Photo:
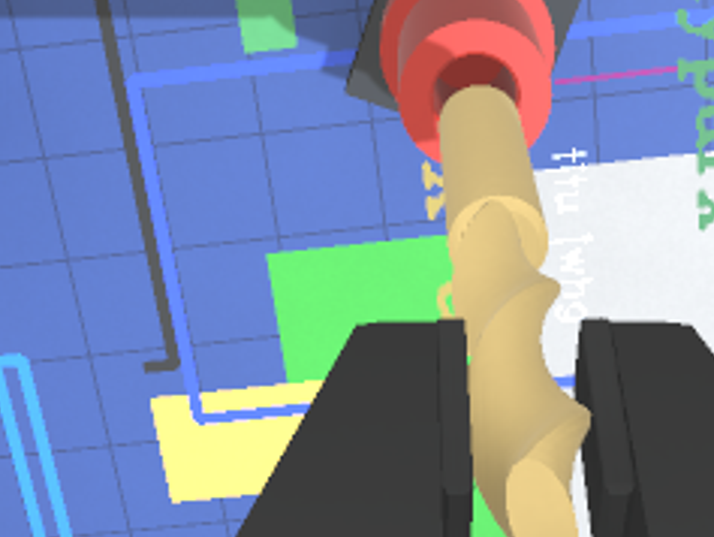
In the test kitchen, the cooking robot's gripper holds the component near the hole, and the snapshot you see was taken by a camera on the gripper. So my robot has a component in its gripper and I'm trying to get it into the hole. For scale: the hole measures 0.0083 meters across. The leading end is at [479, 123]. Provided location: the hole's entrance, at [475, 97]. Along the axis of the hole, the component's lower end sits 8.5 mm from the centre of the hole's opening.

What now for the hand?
It's lined up and straight, so push it straight in.
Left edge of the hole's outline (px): [433, 104]
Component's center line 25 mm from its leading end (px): [493, 216]
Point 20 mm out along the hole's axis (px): [485, 160]
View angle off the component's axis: 17°
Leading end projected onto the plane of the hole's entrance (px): [475, 97]
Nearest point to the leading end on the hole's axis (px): [479, 122]
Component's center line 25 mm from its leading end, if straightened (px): [494, 215]
